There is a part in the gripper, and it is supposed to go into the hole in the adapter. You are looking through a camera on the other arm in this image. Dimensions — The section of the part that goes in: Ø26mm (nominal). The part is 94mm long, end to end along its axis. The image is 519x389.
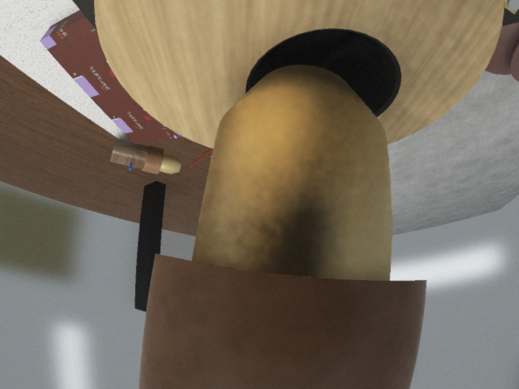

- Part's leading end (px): (303, 100)
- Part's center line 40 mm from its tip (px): (278, 358)
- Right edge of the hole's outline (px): (397, 84)
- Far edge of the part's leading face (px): (310, 126)
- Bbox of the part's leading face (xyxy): [255, 64, 352, 126]
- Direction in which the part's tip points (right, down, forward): [0.14, -0.93, 0.33]
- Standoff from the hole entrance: 1.7 mm
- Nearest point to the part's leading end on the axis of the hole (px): (327, 101)
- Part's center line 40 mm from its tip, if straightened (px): (322, 360)
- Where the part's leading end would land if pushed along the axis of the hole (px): (302, 92)

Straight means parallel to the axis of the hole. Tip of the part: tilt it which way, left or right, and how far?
8.4° to the left

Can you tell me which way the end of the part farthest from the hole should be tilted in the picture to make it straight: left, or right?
Right
